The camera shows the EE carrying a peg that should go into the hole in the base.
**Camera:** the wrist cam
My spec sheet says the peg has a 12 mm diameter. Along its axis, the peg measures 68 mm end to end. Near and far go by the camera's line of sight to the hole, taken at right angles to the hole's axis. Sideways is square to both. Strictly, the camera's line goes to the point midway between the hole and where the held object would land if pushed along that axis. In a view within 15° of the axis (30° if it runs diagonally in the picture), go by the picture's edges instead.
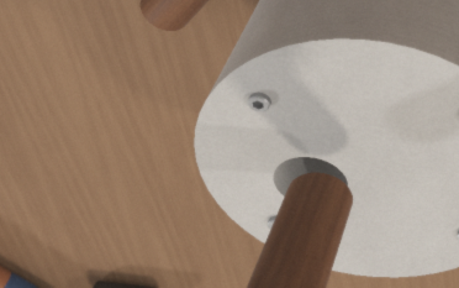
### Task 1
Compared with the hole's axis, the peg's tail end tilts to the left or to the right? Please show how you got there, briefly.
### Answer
Tip at (320, 197)
10 mm back along its center line: (304, 240)
If it were straight, that would be at (304, 244)
The difference has a component of 1.7 px to the left
At about 5.88 px/mm, that's 1.7 / 5.88 = 0.3 mm
Its tail end leans asin(0.3 / 10) = 2° that way, so its tip points to the right
So: Left
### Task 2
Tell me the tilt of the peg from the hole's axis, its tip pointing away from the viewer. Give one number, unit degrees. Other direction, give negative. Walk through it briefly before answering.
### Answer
If it were straight, the peg would be seen about 53° from end-on
It's seen about 48° from end-on
Its tail end leans 53 - 48 = 5° toward the viewer, so its tip points away from the viewer
So: 5
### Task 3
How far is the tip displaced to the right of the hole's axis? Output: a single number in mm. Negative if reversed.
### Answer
2.6
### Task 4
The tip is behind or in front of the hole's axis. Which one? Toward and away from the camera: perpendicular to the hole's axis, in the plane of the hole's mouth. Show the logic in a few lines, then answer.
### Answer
Tip at (320, 197), hole at (310, 182)
Gap along the axis ≈ 10.7 mm
Pushed straight in, it lands at (334, 152)
Its miss has a component of 35.5 px toward the viewer
Scale that way ≈ 3.41 px/mm
Offset = 35.5 / 3.41 = 10.4 mm
So: In front
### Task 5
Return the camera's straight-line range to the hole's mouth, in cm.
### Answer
18.1 cm
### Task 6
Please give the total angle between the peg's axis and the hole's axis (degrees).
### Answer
5°
